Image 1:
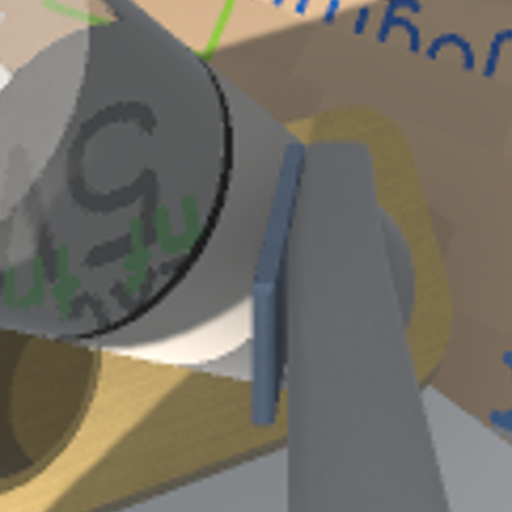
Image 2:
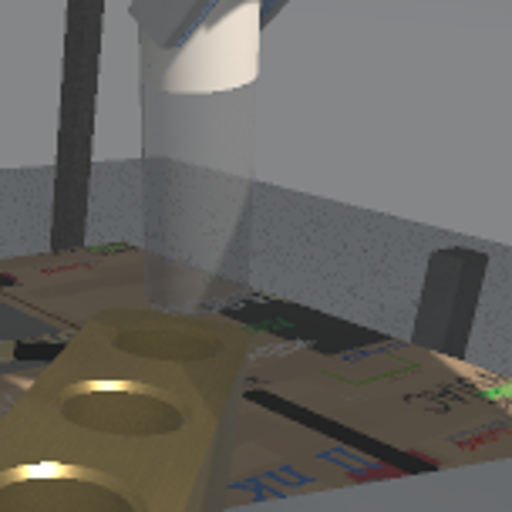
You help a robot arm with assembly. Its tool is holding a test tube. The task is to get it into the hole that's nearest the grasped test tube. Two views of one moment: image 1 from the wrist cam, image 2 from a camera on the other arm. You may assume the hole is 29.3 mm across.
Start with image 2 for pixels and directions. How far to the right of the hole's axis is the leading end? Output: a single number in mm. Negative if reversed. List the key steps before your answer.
Leading end at (196, 292), hole at (164, 340)
Gap along the axis ≈ 13.4 mm
Pushed straight in, it lands at (190, 338)
Its miss has a component of 26.0 px right
Scale that way ≈ 3.58 px/mm
Offset = 26.0 / 3.58 = 7.3 mm
Final answer: +7.3
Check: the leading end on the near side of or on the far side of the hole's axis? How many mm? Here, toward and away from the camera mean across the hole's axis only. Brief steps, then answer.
Leading end at (196, 292), hole at (164, 340)
Gap along the axis ≈ 13.4 mm
Pushed straight in, it lands at (190, 338)
Its miss has a component of 4.6 px to the far side
Scale that way ≈ 1.15 px/mm
Offset = 4.6 / 1.15 = 4.0 mm
Final answer: 4.0 mm to the far side
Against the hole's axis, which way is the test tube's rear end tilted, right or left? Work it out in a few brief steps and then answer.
Leading end at (196, 292)
50 mm back along its center line: (197, 113)
If it were straight, that would be at (221, 106)
The difference has a component of 22.1 px left
At about 3.97 px/mm, that's 22.1 / 3.97 = 5.6 mm
Its rear end leans asin(5.6 / 50) = 6° that way, so its leading end points right
Final answer: left
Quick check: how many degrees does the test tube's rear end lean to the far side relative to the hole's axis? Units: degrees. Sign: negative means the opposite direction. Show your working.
If it were straight, the test tube would be seen about 74° from end-on
It's seen about 63° from end-on
Its rear end leans 74 - 63 = 11° to the near side, so its leading end points to the far side
Final answer: -11
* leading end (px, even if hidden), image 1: (332, 289)
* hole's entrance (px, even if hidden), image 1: (300, 265)
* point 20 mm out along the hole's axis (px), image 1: (290, 249)
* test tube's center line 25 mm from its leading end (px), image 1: (285, 265)
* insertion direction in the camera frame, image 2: [-0.06, 0.91, 0.41]
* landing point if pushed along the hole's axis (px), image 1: (336, 298)
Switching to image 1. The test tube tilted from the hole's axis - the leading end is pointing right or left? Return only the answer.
right
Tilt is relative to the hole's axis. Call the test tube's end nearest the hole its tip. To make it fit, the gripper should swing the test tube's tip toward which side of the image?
Left
